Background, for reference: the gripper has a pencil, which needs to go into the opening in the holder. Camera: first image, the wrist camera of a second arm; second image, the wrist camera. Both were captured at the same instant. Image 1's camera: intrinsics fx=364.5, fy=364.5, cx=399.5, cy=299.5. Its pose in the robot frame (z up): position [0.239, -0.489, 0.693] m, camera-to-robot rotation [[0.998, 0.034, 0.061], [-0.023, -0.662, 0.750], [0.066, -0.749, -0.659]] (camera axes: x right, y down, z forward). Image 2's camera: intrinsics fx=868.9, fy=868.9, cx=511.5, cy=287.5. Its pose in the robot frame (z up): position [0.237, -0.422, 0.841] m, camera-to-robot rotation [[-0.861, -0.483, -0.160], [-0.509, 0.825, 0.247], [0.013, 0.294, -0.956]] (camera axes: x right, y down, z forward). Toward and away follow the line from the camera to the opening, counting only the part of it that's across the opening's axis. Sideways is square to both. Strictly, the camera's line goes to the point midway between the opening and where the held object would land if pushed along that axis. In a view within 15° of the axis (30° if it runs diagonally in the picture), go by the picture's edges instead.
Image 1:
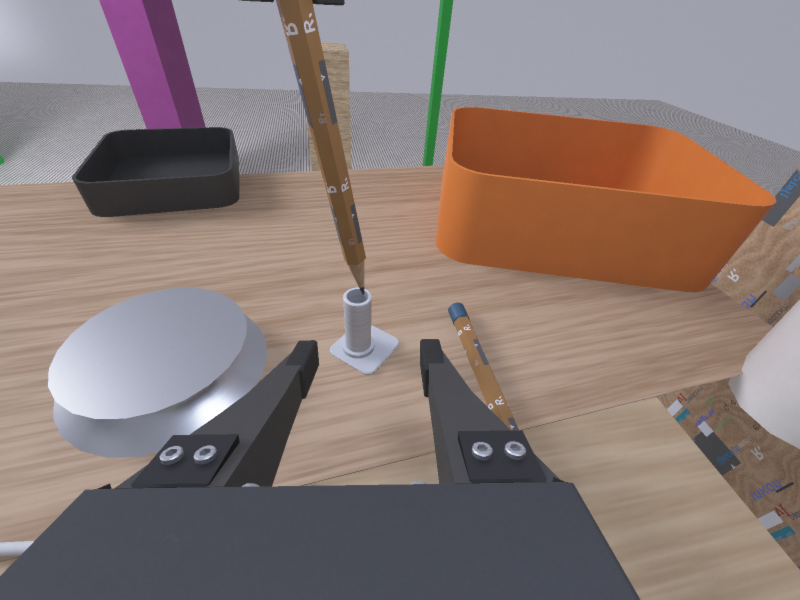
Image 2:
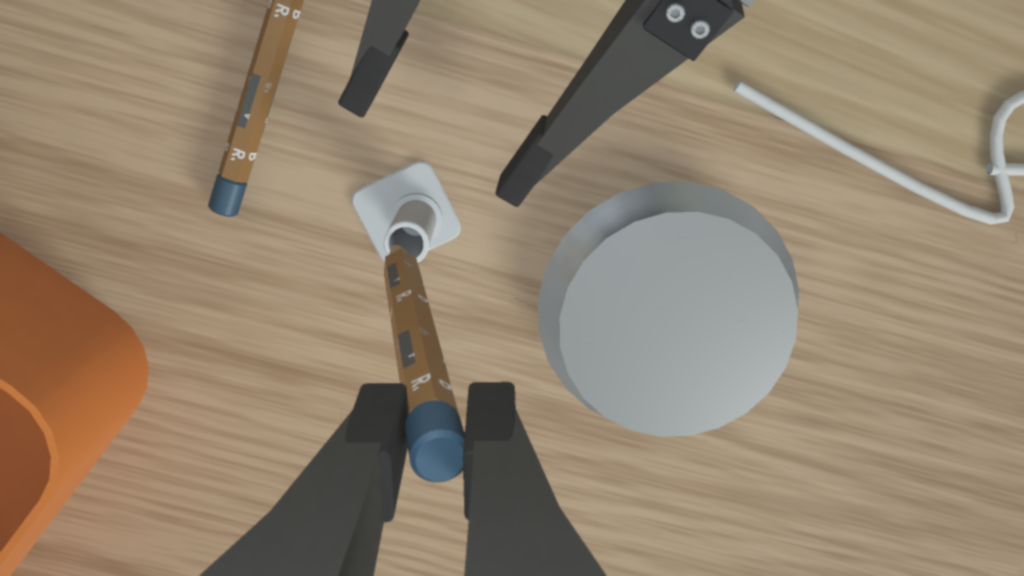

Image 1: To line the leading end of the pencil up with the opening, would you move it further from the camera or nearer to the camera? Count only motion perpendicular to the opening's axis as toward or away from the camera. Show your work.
Image 1: leading end at [363, 293], opening at [357, 296]
Image 2: leading end at [395, 244], opening at [406, 244]
Let g be the gap along the axis, d the offset away from image 1's camera, and s the offset to the right in image 1
s ≈ 3.0 mm
In image 1 it looks 1.1 mm out along the axis: 0.76 g + 0.65 d - 0.01 s = 1.1
In image 2 it looks 1.3 mm out along the axis: 0.27 g + 0.96 d - 0.05 s = 1.3
Solving: g = 0.3 mm, d = 1.4 mm
Final answer: nearer

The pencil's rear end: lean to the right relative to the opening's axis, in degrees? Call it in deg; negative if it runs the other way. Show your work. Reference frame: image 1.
Leading end at [363, 293]
50 mm back along its center line: [343, 207]
If it were straight, that would be at [363, 204]
The difference has a component of 20.3 px to the left
At about 2.39 px/mm, that's 20.3 / 2.39 = 8.5 mm
Its rear end leans asin(8.5 / 50) = 10° that way, so its leading end points to the right
Final answer: -10

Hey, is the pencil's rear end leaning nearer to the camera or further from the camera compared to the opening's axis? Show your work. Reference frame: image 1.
Leading end at [363, 293]
50 mm back along its center line: [343, 207]
If it were straight, that would be at [363, 204]
The difference has a component of 2.2 px nearer to the camera
At about 1.12 px/mm, that's 2.2 / 1.12 = 2.0 mm
Its rear end leans asin(2.0 / 50) = 2° that way, so its leading end points further from the camera
Final answer: nearer
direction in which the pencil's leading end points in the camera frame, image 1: [0.10, 0.71, 0.70]
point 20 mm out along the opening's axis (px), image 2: [399, 260]
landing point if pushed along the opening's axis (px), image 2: [395, 243]
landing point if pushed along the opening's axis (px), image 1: [363, 294]
